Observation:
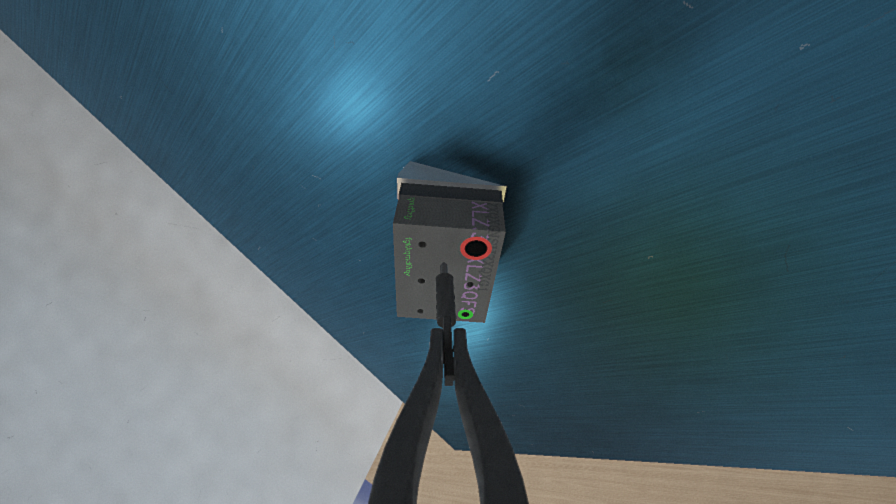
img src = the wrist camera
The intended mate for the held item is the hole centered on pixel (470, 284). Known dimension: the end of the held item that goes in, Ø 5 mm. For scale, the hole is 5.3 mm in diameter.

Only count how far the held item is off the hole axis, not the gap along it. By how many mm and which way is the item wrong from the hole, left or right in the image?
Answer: 18.0 mm left

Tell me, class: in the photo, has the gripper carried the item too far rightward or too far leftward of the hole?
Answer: It has carried it too far leftward.

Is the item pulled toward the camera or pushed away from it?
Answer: pulled

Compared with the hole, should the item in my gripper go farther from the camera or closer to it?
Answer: It should go farther from the camera.

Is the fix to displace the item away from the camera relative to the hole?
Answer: Yes

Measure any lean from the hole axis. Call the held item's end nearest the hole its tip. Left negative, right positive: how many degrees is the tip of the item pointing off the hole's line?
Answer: -4°

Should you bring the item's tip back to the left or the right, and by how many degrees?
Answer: The right, 4°

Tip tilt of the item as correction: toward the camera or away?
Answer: As correction, the tip should be tilted 2° toward the camera.
